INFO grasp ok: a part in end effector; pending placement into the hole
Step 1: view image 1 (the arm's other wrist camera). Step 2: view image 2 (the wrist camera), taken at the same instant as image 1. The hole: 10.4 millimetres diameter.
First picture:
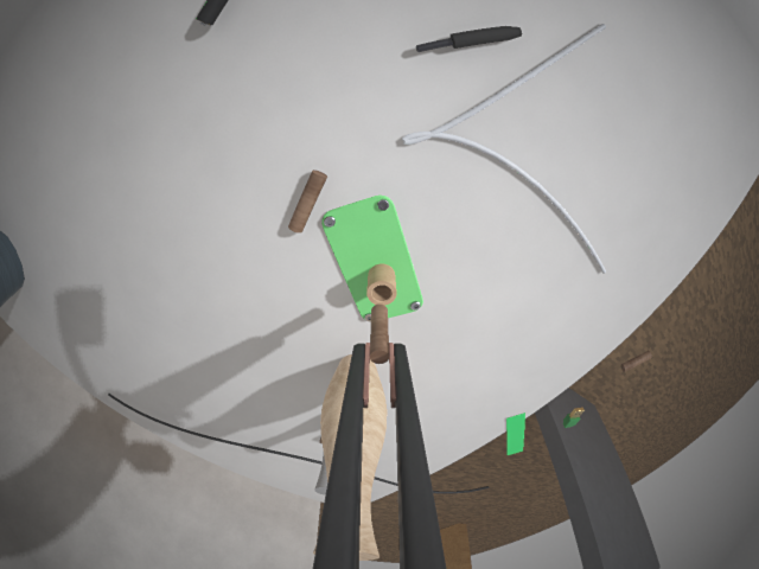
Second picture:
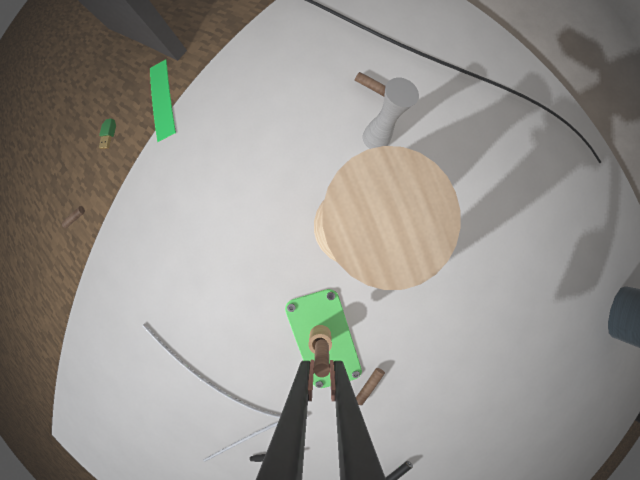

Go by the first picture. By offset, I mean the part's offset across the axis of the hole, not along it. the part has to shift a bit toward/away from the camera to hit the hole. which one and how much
toward, 4 mm

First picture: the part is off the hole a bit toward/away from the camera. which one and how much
away, 4 mm
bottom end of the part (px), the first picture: (379, 310)
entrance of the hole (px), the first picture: (381, 293)
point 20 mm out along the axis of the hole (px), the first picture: (382, 316)
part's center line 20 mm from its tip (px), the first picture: (379, 336)
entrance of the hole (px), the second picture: (320, 344)
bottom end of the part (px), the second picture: (322, 345)
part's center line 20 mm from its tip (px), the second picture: (321, 359)
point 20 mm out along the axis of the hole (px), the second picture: (319, 357)
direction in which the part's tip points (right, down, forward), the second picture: [0.01, -0.03, 1.00]
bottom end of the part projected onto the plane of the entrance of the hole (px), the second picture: (322, 339)
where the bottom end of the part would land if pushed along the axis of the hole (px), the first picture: (379, 299)
